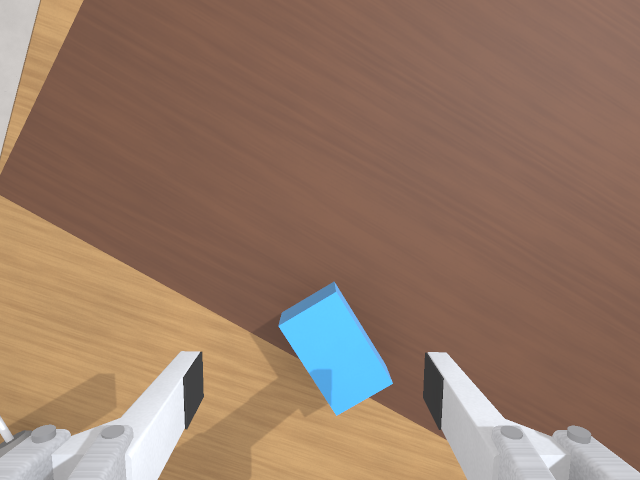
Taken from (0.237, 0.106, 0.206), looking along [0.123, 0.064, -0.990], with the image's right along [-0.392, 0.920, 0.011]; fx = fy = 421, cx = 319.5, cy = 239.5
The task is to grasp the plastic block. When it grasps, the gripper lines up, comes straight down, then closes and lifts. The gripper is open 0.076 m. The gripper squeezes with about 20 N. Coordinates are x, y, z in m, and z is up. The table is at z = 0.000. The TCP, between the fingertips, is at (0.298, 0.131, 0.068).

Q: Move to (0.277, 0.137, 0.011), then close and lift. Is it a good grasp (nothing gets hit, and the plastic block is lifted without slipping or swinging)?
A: No.

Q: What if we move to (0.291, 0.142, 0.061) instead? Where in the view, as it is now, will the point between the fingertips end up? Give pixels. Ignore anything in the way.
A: (348, 358)
